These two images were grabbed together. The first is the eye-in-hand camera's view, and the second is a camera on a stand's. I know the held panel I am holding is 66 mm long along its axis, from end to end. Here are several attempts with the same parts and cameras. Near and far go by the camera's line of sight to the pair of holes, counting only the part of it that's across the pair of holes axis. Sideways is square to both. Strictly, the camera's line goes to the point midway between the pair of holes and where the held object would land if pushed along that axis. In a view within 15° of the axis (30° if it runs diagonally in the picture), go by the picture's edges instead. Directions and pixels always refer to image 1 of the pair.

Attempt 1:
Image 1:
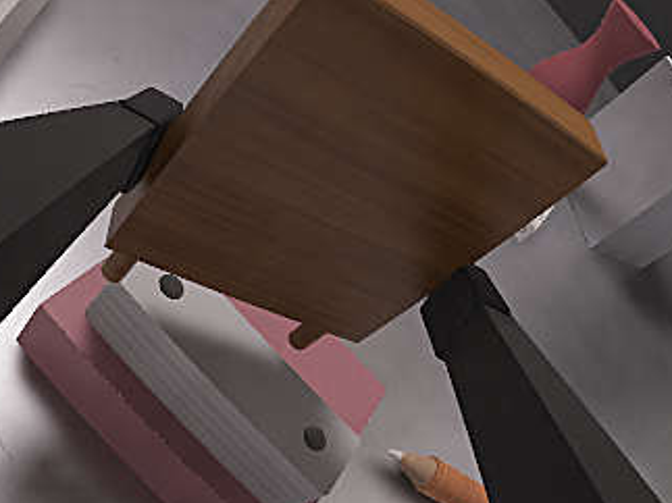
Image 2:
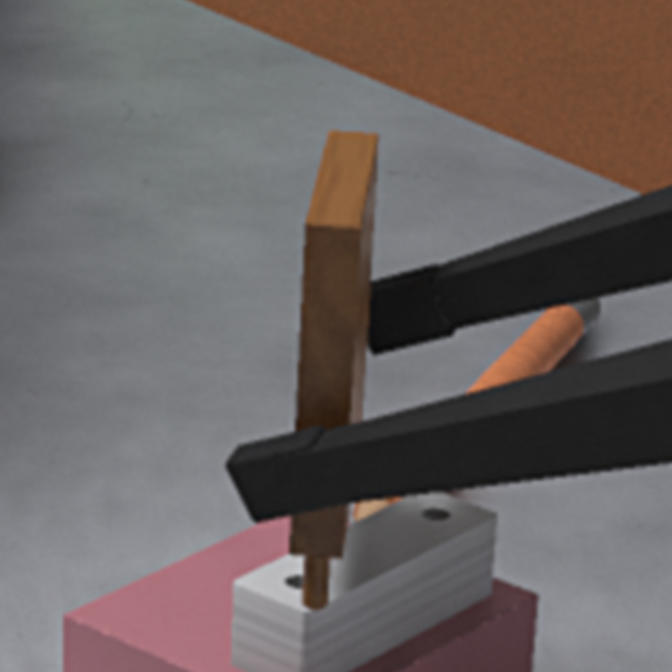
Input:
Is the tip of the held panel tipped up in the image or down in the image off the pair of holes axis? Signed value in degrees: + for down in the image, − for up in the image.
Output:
0
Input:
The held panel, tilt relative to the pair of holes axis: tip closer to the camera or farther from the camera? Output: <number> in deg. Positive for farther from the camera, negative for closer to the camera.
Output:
0
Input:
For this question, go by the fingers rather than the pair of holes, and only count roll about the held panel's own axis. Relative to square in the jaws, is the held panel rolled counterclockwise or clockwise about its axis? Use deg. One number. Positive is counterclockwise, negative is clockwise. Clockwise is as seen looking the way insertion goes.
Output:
16
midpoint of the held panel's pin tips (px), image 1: (208, 310)
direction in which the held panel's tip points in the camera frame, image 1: [-0.58, 0.56, 0.59]

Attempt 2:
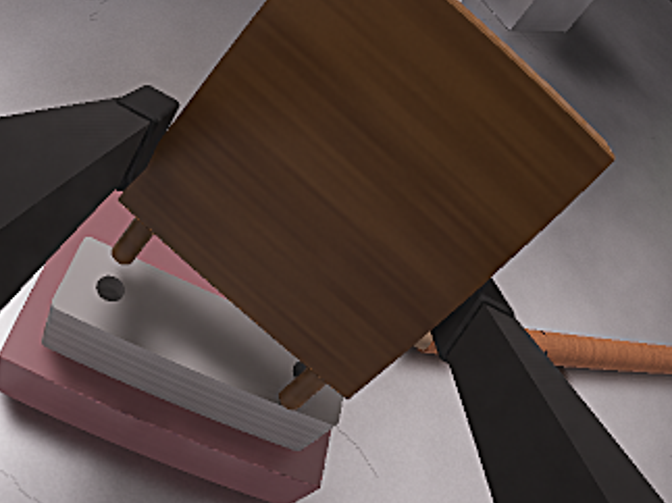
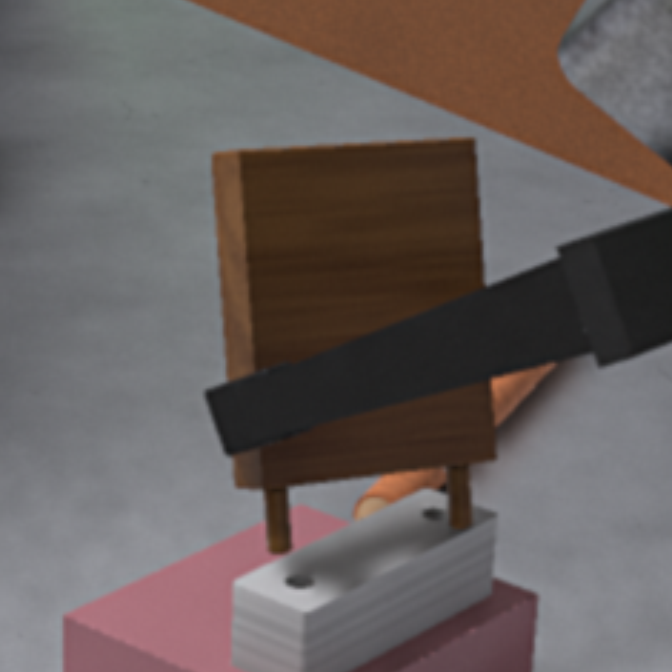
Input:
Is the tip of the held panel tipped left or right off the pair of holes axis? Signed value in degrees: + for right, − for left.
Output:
-6
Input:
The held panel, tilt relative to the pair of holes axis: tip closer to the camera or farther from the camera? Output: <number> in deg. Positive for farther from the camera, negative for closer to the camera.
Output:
-19
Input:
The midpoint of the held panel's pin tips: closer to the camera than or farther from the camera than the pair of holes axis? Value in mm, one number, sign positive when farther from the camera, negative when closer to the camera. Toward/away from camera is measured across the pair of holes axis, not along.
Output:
-2.1
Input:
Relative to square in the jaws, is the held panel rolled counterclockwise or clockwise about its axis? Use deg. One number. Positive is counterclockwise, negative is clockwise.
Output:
-11
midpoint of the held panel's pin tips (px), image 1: (203, 331)
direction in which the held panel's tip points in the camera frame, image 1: [-0.61, 0.68, 0.40]
